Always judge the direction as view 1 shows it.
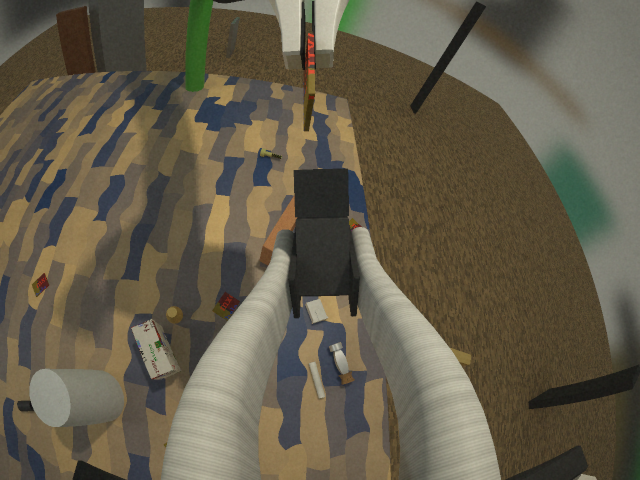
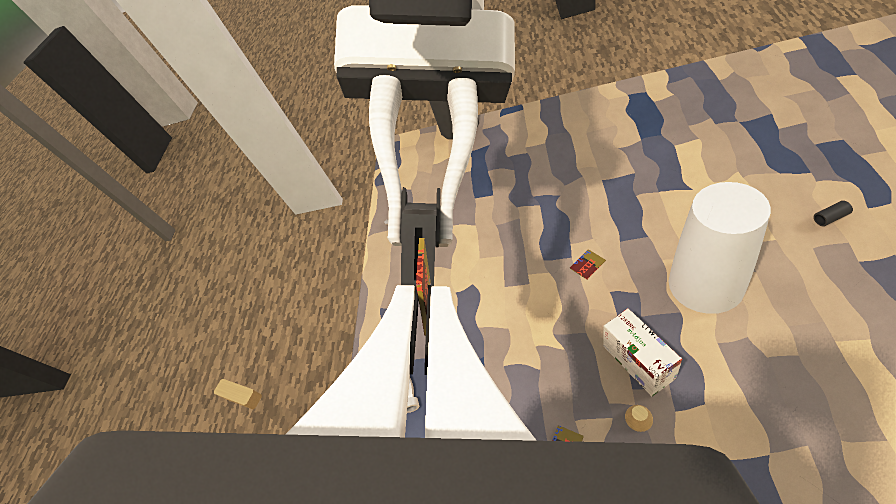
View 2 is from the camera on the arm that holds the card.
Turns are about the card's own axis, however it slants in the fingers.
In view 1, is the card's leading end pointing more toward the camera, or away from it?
toward

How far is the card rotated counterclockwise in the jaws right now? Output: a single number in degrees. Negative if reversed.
-8.0

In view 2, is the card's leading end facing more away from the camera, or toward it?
away
